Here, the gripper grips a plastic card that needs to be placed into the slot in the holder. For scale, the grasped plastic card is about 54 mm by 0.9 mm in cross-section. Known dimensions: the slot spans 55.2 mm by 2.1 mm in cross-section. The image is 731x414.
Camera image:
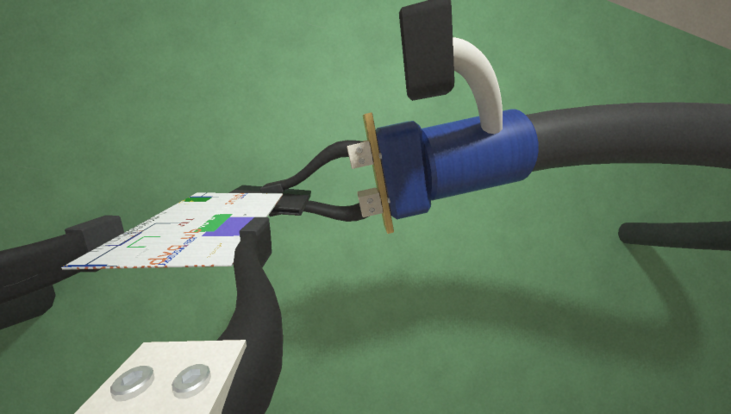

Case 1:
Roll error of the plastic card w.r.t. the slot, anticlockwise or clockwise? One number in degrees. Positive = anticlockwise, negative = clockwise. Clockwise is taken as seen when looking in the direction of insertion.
4
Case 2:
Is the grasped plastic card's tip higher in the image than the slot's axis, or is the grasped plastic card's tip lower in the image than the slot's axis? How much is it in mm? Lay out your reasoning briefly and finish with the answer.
Leading end at [240, 193], slot at [257, 209]
Gap along the axis ≈ 0.7 mm
Pushed straight in, it lands at [241, 193]
Its miss has a component of 16.3 px toward the top of the picture
Scale that way ≈ 1.45 px/mm
Offset = 16.3 / 1.45 = 11.2 mm
=> higher, 11.2 mm
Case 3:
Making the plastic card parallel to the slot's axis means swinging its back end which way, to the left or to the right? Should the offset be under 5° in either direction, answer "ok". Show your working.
Leading end at [240, 193]
50 mm back along its center line: [202, 224]
If it were straight, that would be at [199, 220]
The difference has a component of 2.1 px to the right
At about 2.2 px/mm, that's 2.1 / 2.2 = 1.0 mm
Its back end leans asin(1.0 / 50) = 1° that way, so its leading end points to the left
=> ok
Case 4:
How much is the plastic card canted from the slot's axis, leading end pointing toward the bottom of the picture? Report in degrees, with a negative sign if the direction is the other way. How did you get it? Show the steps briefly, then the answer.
Leading end at [240, 193]
50 mm back along its center line: [202, 224]
If it were straight, that would be at [199, 220]
The difference has a component of 4.4 px toward the bottom of the picture
At about 2.02 px/mm, that's 4.4 / 2.02 = 2.2 mm
Its back end leans asin(2.2 / 50) = 3° that way, so its leading end points toward the top of the picture
=> -3
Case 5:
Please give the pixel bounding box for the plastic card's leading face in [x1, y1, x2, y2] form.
[199, 192, 280, 194]
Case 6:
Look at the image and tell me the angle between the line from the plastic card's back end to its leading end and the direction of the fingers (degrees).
4°
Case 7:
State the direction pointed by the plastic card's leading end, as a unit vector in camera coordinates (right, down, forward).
[-0.10, -0.35, 0.93]
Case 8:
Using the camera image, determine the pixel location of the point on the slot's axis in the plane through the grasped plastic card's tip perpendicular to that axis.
[256, 209]
